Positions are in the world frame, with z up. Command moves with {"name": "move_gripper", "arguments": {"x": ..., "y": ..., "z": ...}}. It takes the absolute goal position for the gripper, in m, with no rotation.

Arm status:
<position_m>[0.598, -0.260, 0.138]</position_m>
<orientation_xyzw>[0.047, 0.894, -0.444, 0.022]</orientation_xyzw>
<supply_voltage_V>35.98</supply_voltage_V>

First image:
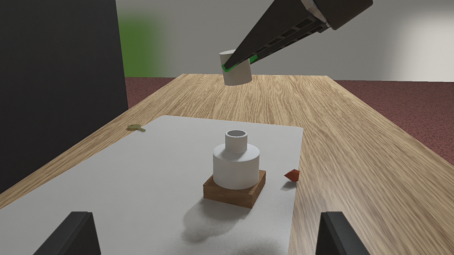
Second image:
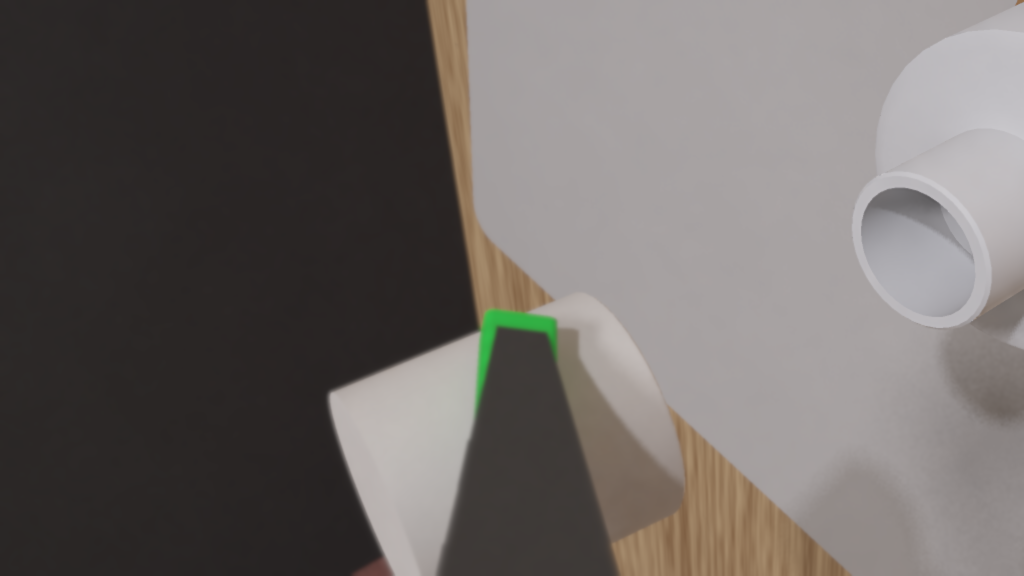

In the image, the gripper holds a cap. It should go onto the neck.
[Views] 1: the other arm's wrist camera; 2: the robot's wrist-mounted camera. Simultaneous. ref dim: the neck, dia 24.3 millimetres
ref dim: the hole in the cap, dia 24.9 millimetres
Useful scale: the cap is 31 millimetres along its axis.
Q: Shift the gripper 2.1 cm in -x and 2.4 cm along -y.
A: {"name": "move_gripper", "arguments": {"x": 0.577, "y": -0.284, "z": 0.138}}
